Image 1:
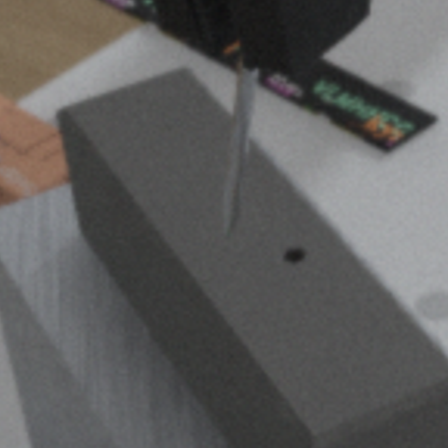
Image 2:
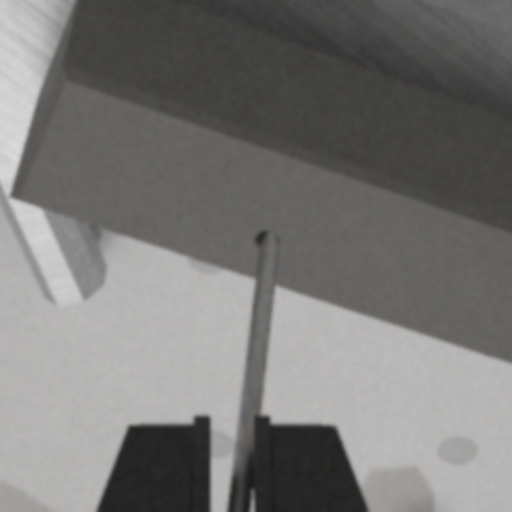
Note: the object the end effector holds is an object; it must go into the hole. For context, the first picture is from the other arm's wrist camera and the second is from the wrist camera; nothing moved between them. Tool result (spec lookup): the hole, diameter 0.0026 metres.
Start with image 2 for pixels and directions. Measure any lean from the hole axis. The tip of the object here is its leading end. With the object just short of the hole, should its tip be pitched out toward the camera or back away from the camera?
Back away from the camera
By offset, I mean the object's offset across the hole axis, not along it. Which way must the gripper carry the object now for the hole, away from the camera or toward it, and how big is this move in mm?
Away from the camera, 9.6 mm.
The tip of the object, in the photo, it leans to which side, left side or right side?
right
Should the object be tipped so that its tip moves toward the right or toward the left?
Its tip should move toward the left.
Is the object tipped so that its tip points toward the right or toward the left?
Its tip points toward the right.
